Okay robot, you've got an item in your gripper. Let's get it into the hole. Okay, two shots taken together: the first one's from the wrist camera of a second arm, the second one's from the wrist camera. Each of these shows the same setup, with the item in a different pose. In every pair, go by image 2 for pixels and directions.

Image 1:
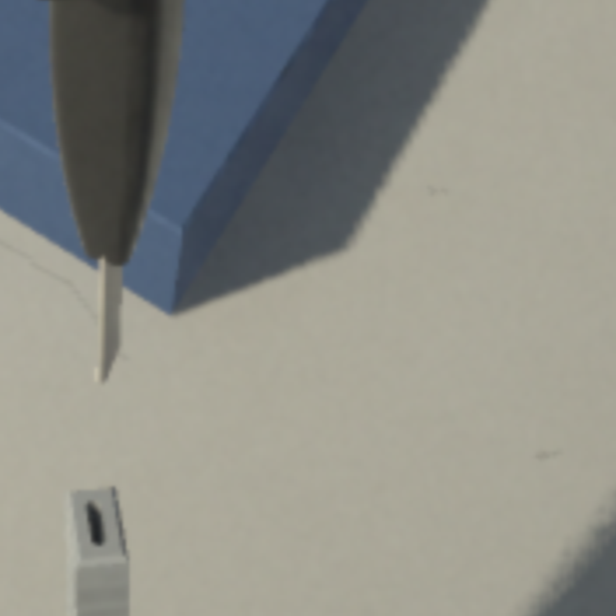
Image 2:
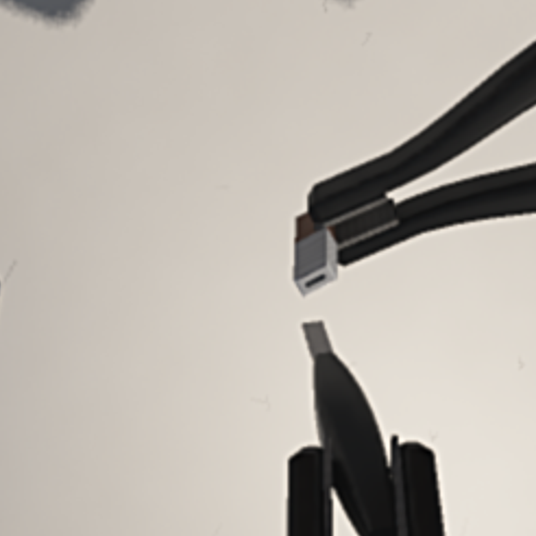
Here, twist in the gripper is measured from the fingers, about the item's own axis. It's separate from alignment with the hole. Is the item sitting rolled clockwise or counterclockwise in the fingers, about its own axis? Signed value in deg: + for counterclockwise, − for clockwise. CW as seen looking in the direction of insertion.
0
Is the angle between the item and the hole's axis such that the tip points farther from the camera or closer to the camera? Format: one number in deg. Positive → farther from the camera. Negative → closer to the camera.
5
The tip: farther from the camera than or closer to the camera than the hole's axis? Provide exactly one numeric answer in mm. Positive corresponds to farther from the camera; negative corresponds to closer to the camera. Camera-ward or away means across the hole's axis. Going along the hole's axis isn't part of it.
-0.9
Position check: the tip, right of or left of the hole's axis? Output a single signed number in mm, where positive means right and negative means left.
-0.5
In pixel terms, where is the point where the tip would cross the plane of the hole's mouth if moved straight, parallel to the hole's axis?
[312, 276]

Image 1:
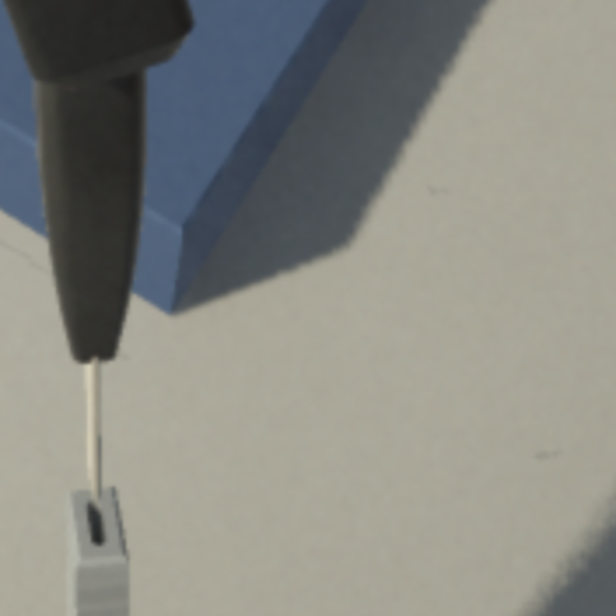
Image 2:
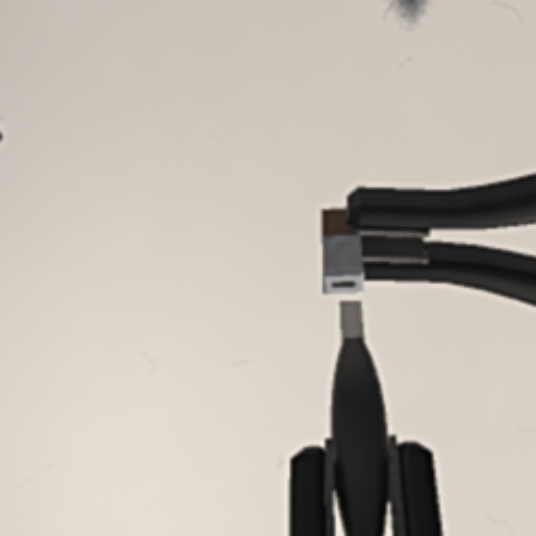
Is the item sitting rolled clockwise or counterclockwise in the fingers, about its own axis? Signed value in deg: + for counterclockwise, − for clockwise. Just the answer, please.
-1
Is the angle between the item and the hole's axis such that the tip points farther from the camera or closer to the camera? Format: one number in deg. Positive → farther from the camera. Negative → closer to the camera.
0
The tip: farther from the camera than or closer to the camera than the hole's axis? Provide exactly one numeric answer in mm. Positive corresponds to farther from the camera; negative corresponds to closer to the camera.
0.2
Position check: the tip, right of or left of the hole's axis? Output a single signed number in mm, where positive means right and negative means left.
1.0
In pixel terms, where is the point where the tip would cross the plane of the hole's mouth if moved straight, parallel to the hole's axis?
[349, 285]

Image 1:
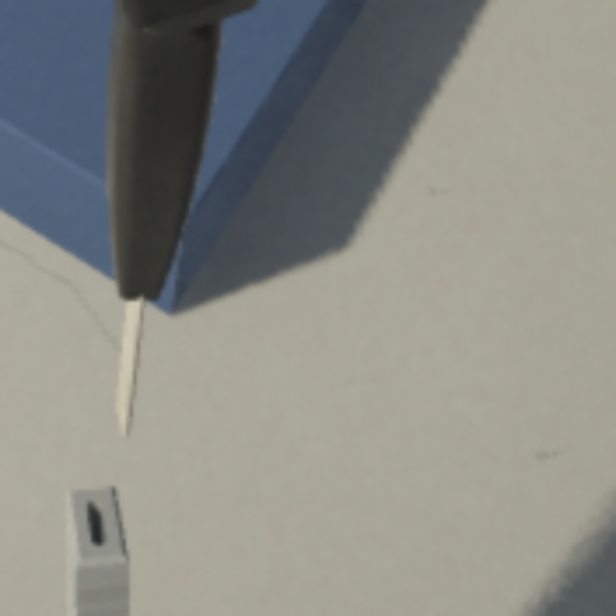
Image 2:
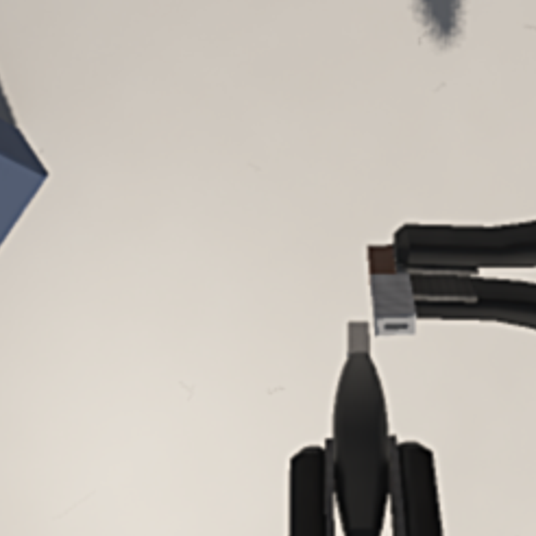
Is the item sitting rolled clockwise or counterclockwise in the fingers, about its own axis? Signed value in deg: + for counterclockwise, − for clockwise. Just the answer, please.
0
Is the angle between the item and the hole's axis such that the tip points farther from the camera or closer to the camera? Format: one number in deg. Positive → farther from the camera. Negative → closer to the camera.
6
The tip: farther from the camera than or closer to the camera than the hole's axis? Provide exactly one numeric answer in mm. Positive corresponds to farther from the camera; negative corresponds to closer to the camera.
-3.3
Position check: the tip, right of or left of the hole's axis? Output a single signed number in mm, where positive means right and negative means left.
-5.9
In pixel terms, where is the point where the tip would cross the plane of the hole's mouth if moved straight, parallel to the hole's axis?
[357, 312]

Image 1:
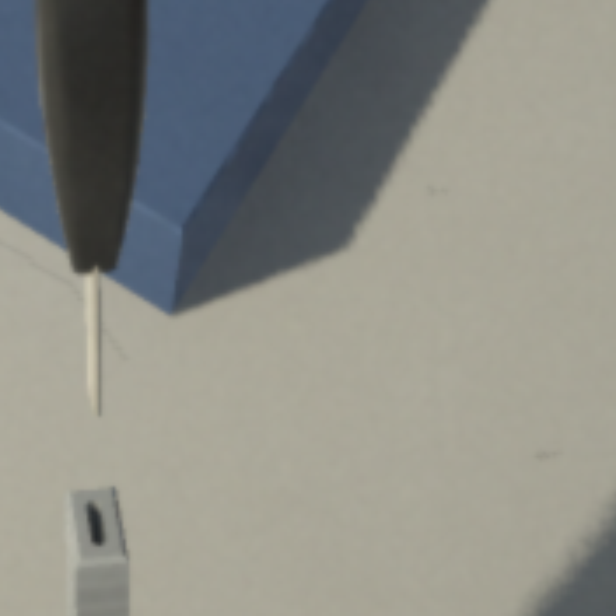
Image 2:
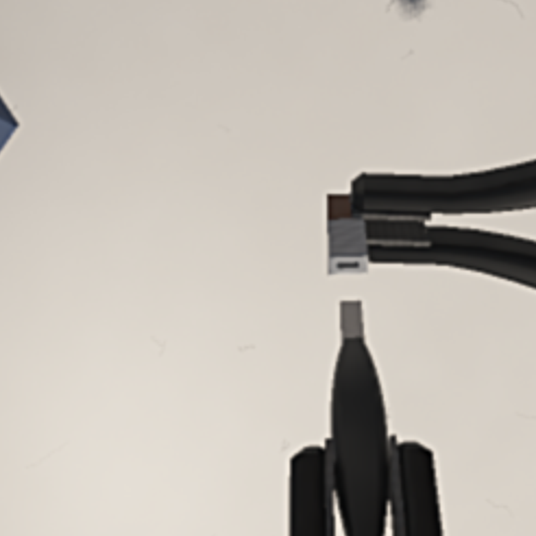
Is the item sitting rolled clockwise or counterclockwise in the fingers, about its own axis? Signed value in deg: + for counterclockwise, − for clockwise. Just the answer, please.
0
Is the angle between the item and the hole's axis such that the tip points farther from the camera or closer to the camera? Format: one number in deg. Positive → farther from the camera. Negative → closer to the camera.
0
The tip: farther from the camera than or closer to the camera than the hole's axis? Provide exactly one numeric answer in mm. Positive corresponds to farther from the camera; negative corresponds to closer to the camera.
0.0
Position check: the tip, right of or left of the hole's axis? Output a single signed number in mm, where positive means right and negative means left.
0.0
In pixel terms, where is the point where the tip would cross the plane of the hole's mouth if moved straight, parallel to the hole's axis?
[348, 265]

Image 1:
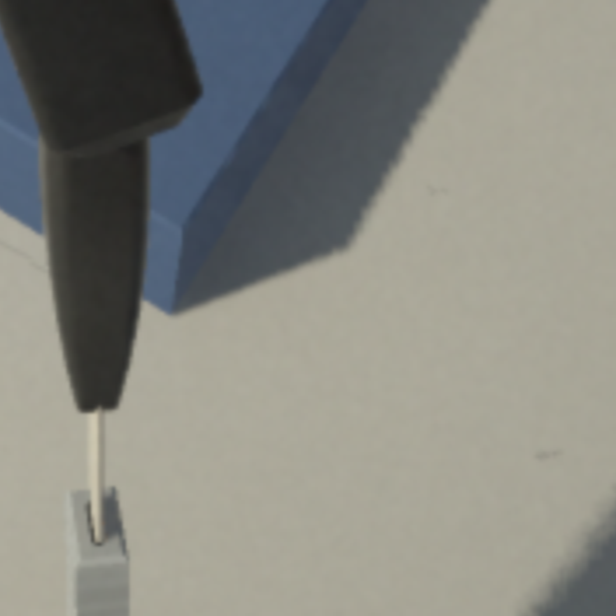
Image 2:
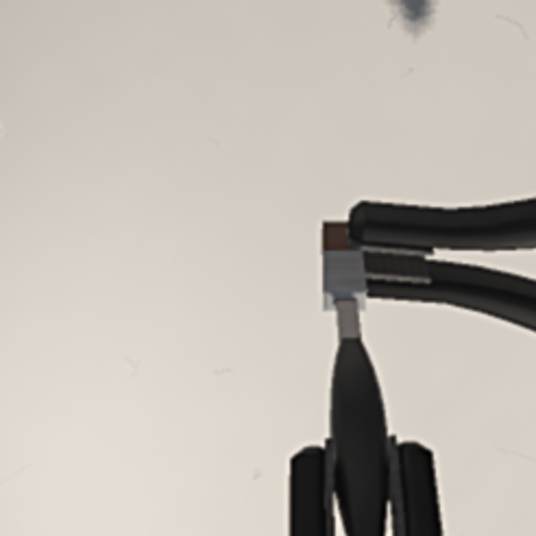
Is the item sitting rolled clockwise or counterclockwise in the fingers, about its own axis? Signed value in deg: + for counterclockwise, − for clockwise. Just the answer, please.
-3
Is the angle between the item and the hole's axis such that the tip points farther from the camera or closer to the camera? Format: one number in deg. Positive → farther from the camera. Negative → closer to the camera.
0
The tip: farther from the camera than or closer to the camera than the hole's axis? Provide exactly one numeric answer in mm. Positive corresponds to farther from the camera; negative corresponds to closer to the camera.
0.0
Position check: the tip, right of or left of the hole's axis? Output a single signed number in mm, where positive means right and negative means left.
0.2
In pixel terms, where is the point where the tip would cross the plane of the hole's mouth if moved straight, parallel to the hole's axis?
[346, 301]
